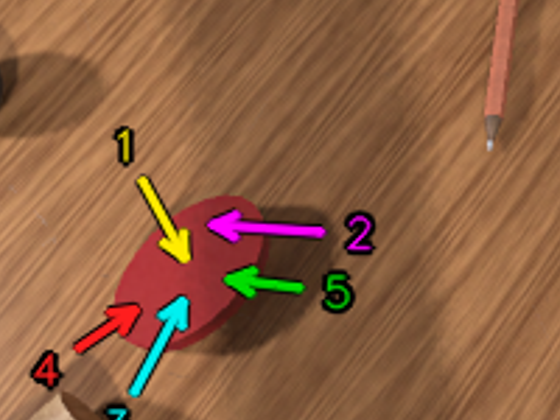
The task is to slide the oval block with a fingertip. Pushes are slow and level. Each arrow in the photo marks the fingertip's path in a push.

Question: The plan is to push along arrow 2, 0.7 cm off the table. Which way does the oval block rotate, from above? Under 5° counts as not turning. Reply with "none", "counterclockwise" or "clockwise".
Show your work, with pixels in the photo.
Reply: The push goes from [320, 232] to [213, 224].
In the photo, it goes mostly left.
The center of mass is at [194, 274].
The push's line passes above the center of mass.
Pushing left, above the center of mass, turns it counterclockwise.
Answer: counterclockwise
